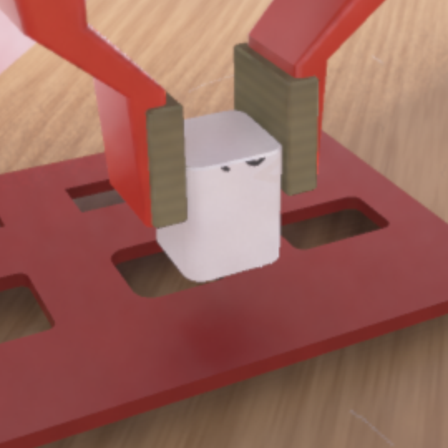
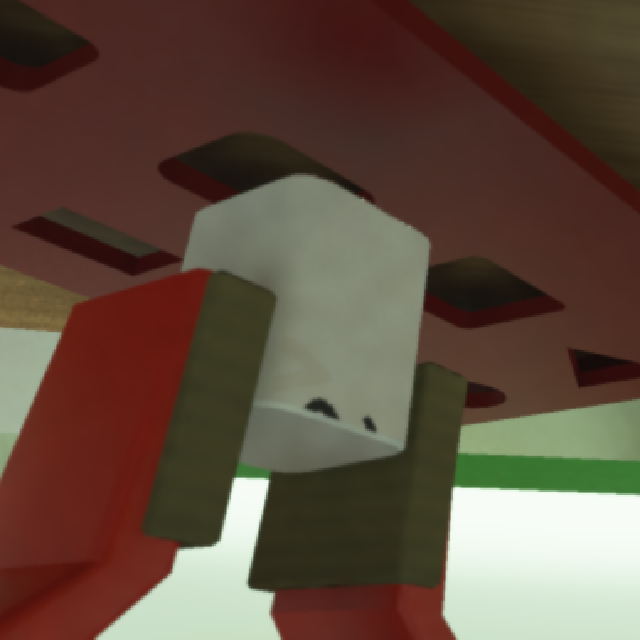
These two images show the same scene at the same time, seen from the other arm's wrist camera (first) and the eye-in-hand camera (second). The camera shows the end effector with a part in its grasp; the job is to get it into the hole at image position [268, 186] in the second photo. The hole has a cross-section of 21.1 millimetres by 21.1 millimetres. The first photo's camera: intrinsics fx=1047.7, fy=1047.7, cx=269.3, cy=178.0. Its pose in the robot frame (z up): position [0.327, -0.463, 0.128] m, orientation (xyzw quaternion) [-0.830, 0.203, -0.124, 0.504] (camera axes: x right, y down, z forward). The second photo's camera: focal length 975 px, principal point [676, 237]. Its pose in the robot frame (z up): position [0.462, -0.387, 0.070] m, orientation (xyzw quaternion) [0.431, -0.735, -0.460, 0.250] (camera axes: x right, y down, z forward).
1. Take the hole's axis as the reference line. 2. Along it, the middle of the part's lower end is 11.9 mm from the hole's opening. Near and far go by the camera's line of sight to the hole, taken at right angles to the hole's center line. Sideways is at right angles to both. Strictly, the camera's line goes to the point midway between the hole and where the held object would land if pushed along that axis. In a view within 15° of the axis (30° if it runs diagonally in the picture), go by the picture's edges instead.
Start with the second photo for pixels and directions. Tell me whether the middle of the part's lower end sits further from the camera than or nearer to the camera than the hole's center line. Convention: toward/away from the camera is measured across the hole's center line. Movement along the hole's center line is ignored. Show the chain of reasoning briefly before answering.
The second photo: leading end at [316, 229], hole at [268, 186]
The first photo: leading end at [217, 247], hole at [169, 264]
Let g be the gap along the axis, d the offset away from the second photo's camera, and s the offset to the right in the second photo
s ≈ 6.3 mm
In the second photo it looks 3.4 mm out along the axis: 0.89 g + 0.45 d - 0.01 s = 3.4
In the first photo it looks 9.6 mm across the axis (right is positive): -0.83 d - 0.56 s = 9.6
Solving: g = 11.9 mm, d = -15.8 mm
=> nearer

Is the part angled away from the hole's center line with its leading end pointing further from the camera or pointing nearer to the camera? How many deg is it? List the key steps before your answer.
If it were straight, the part would be seen about 65° from end-on
It's seen about 64° from end-on
Its rear end leans 65 - 64 = 1° nearer to the camera, so its leading end points further from the camera
=> further, 1°

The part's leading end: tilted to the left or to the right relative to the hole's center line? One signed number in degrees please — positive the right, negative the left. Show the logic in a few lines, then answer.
Leading end at [316, 229]
20 mm back along its center line: [283, 401]
If it were straight, that would be at [278, 402]
The difference has a component of 4.9 px to the right
At about 10.41 px/mm, that's 4.9 / 10.41 = 0.5 mm
Its rear end leans asin(0.5 / 20) = 1° that way, so its leading end points to the left
=> -1

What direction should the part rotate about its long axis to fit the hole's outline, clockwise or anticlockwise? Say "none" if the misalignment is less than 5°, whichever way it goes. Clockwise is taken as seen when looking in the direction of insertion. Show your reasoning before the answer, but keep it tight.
Across its leading end, its midline runs from [245, 192] to [379, 261]
Matched to the hole, that would run from [245, 192] to [379, 261]
So it's rolled about 0°
=> none
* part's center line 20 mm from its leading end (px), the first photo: [216, 157]
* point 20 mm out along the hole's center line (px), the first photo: [164, 180]
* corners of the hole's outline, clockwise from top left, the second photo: [142, 168], [255, 124], [389, 203], [280, 236]
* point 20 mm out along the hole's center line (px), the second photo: [232, 332]
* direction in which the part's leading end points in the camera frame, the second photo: [0.00, -0.88, 0.47]
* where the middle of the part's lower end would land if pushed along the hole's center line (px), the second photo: [336, 139]
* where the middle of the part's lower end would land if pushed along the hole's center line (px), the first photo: [218, 298]

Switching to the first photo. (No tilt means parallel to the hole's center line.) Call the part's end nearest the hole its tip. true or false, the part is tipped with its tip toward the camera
false

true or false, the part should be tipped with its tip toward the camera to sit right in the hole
true
